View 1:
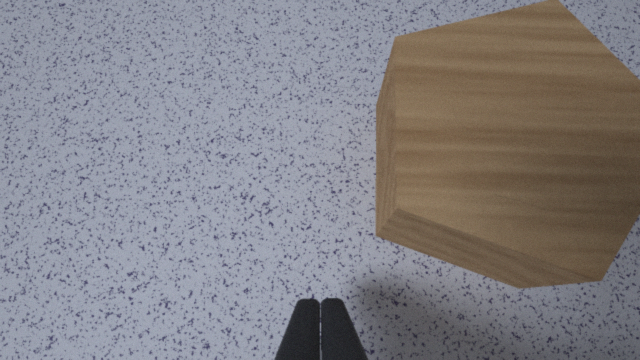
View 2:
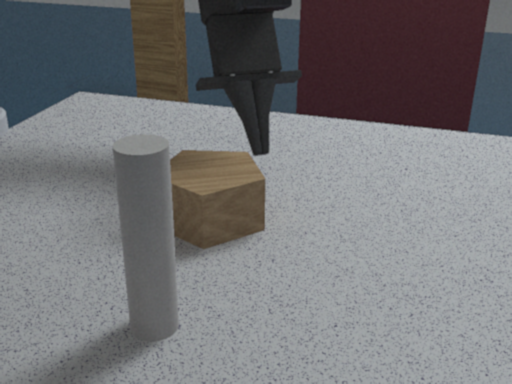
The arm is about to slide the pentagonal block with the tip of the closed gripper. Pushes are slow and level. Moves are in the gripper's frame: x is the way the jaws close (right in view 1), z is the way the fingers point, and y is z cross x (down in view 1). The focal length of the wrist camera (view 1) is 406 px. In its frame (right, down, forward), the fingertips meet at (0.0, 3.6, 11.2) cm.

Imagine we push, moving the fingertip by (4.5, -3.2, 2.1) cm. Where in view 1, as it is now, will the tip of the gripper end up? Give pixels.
(466, 177)

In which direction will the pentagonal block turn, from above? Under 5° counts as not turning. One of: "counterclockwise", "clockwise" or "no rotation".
no rotation

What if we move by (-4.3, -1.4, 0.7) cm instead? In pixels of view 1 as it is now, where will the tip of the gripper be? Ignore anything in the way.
(168, 256)
